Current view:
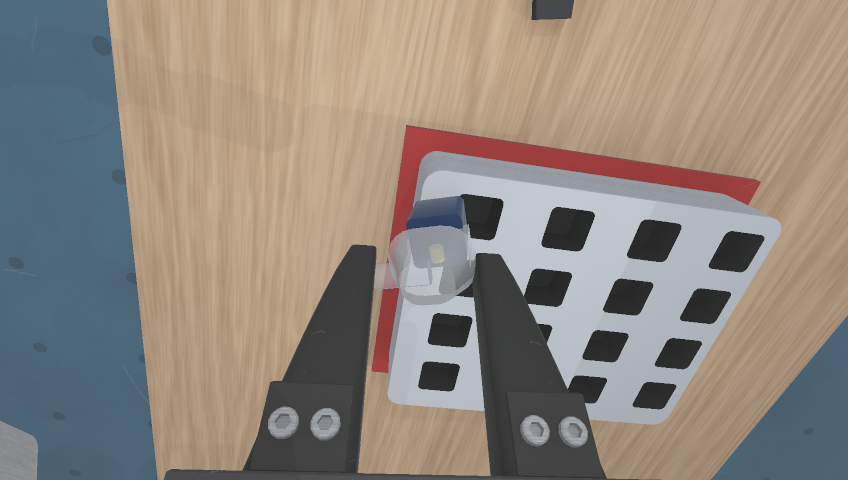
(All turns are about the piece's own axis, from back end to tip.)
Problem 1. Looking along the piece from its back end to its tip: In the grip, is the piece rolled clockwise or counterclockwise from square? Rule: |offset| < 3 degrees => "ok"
Counterclockwise
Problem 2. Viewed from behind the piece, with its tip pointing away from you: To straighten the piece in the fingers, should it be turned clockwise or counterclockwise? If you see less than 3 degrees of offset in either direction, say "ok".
Clockwise
